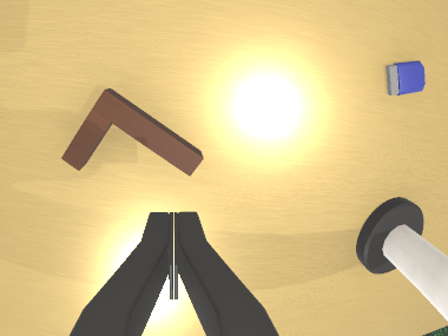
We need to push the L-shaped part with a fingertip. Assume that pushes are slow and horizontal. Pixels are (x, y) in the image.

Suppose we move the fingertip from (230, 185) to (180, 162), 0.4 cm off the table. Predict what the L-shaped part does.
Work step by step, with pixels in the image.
In the image, it goes mostly left.
The center of mass is at (127, 133).
The push's line passes through the center of mass.
Pushing left, through the center of mass, slides it with almost no turn.
Answer: It slides along with almost no turn.
